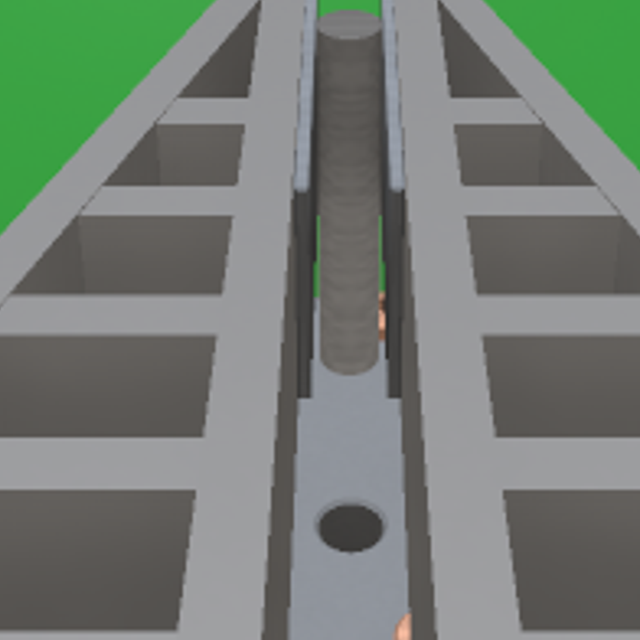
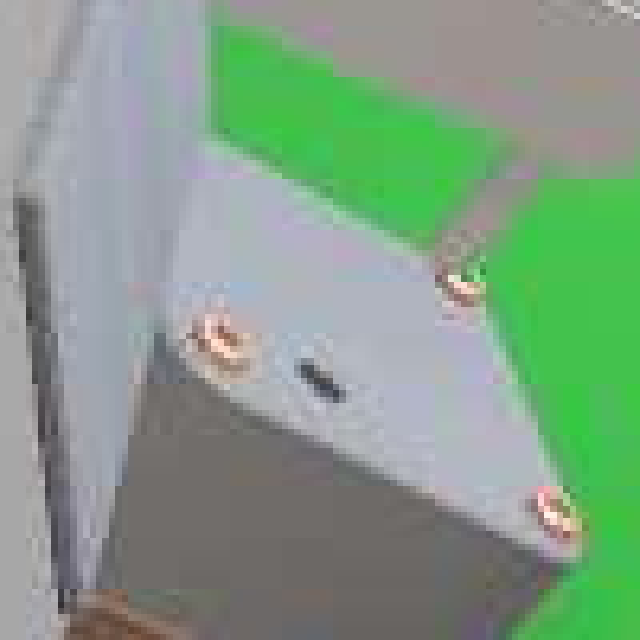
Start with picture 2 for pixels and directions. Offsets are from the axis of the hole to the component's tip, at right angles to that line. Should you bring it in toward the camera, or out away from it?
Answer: In toward the camera

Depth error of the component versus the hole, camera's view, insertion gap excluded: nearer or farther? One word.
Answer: farther

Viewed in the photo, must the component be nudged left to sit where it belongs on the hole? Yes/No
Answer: Yes
